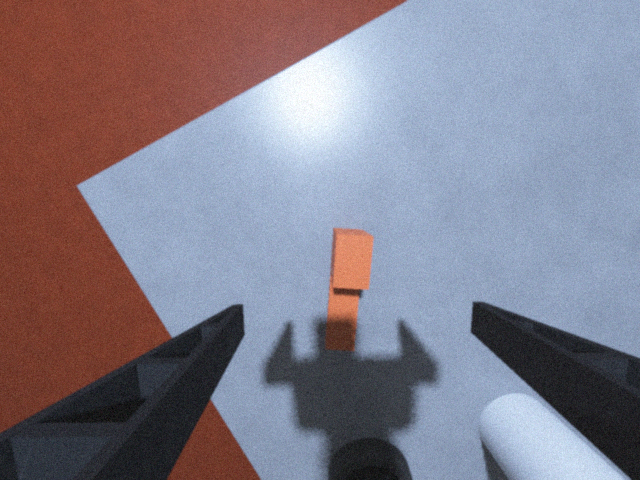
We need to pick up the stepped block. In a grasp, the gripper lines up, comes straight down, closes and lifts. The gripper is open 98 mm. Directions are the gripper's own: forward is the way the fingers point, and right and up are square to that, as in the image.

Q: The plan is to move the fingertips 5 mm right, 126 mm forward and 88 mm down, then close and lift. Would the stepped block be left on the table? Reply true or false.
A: true
